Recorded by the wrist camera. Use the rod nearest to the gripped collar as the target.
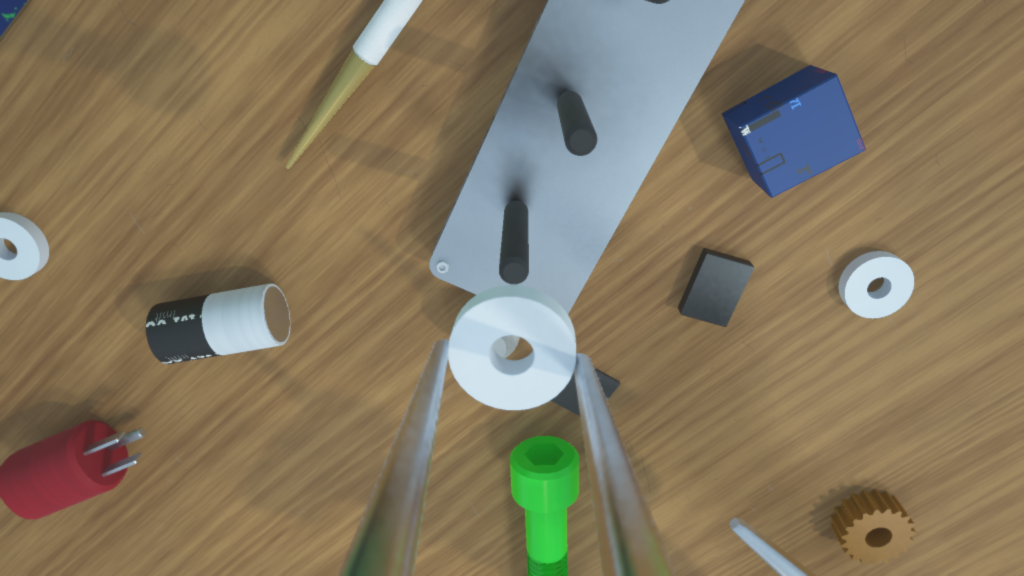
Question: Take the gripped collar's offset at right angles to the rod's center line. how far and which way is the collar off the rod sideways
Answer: 0.6 mm right

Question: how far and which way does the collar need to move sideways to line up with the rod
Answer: 0.6 mm left

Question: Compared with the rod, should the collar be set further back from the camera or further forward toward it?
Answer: Further back

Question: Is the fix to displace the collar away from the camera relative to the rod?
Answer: Yes

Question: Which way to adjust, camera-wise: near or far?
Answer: Far.

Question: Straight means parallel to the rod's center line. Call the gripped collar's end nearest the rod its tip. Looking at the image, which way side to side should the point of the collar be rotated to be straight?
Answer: Left

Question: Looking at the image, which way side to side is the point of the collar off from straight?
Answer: Right
